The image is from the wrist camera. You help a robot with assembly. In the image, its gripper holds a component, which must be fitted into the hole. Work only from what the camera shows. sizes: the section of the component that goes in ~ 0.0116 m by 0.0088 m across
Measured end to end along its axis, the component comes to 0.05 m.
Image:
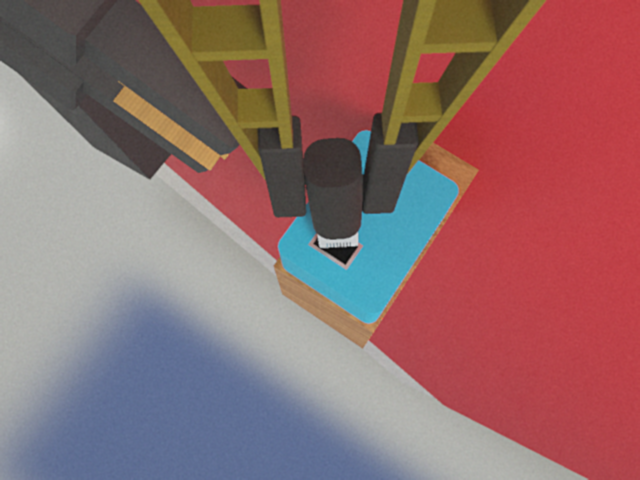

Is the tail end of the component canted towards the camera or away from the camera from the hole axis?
Away
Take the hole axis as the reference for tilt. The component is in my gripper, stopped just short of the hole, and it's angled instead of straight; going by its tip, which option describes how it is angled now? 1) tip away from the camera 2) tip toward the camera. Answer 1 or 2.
2
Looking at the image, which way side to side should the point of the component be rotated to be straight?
Left
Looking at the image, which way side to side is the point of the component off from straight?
Right
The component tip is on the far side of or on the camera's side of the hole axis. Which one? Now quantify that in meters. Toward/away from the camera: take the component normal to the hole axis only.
0.0016 m to the far side
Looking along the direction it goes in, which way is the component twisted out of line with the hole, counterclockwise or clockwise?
It's twisted 36.7° counterclockwise out of line.
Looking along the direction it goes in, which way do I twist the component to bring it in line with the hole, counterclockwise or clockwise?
Twist it 36.7° clockwise.
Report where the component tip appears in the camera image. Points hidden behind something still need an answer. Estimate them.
[338, 236]
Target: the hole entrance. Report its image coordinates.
[335, 245]
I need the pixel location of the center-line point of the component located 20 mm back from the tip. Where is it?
[336, 212]
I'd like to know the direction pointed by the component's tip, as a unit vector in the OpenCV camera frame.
[0.05, 0.33, 0.94]
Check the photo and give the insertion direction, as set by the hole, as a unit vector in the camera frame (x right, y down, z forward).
[-0.01, 0.29, 0.96]
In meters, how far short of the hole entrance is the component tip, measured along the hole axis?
0.0042 m
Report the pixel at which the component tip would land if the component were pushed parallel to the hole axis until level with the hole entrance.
[338, 240]
